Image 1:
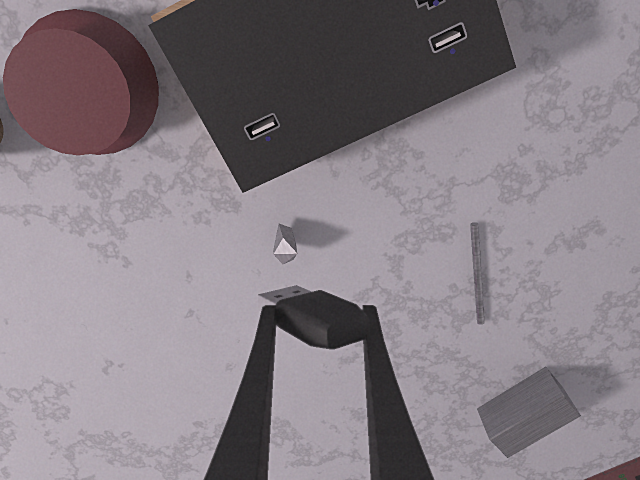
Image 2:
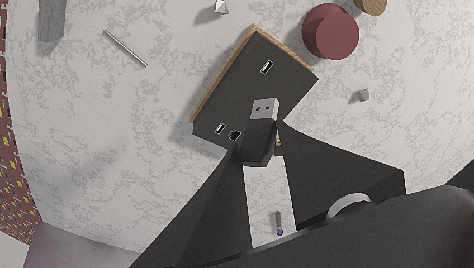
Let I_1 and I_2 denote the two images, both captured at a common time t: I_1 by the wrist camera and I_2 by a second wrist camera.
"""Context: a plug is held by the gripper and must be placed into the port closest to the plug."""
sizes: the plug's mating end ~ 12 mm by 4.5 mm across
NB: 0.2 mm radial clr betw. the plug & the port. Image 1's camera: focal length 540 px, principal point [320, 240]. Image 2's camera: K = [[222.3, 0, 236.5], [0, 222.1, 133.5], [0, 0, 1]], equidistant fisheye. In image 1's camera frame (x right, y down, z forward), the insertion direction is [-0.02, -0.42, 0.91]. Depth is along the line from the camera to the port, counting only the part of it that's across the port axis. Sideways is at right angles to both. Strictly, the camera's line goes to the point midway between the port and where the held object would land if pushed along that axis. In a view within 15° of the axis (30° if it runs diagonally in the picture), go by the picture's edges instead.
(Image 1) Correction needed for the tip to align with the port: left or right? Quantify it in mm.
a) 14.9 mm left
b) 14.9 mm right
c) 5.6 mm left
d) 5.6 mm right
a

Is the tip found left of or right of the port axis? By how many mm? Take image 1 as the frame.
right, 14.9 mm

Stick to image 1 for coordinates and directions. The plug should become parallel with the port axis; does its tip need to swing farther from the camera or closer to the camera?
closer

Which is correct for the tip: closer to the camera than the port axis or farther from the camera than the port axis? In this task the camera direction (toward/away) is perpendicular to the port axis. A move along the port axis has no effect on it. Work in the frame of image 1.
farther

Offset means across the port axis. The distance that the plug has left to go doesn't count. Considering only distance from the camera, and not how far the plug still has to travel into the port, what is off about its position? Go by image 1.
It is too far from the camera

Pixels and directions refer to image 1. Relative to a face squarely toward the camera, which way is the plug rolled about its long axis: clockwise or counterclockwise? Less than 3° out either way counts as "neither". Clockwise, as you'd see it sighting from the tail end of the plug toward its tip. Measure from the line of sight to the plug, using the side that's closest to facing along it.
counterclockwise

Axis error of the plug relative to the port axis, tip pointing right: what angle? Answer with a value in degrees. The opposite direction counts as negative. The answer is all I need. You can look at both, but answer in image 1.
-27

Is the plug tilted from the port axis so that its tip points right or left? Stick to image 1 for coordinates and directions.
left

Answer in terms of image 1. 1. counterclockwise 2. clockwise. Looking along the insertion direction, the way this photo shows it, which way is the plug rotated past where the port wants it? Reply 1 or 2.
2

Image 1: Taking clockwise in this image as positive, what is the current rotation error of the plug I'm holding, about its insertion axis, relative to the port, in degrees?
+25°
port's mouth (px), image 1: [261, 126]
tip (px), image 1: [278, 297]
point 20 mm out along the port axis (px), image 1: [257, 139]
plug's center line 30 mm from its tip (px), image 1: [340, 328]
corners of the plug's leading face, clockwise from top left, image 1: [257, 294], [296, 284], [298, 300], [258, 310]
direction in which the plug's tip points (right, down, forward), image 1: [-0.53, -0.14, 0.84]
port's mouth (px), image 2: [266, 67]
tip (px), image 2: [266, 101]
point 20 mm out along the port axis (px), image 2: [272, 76]
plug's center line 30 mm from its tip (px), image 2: [254, 158]
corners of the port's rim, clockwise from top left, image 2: [268, 60], [273, 63], [264, 74], [260, 71]
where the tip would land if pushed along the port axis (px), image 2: [243, 49]
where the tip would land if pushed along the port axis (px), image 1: [288, 186]

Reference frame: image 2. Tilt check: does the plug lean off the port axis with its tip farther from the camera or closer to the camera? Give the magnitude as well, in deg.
closer, 16°

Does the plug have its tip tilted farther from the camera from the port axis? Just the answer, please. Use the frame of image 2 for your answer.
no
